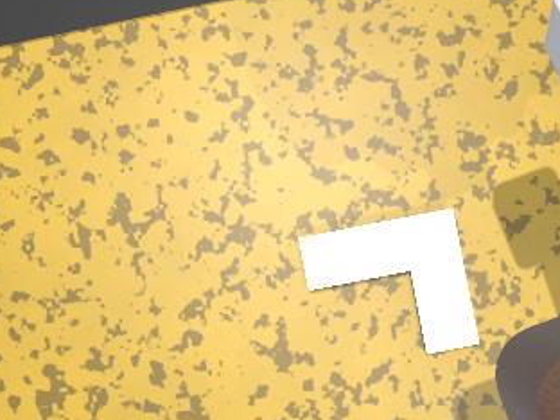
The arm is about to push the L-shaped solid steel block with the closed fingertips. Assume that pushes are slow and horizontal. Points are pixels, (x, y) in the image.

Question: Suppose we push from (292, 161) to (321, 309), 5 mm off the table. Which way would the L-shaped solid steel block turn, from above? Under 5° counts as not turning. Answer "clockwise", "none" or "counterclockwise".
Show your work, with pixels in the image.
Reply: In the image, it goes mostly down.
The center of mass is at (402, 269).
The push's line passes left of the center of mass.
Pushing down, left of the center of mass, turns it counterclockwise.
Answer: counterclockwise
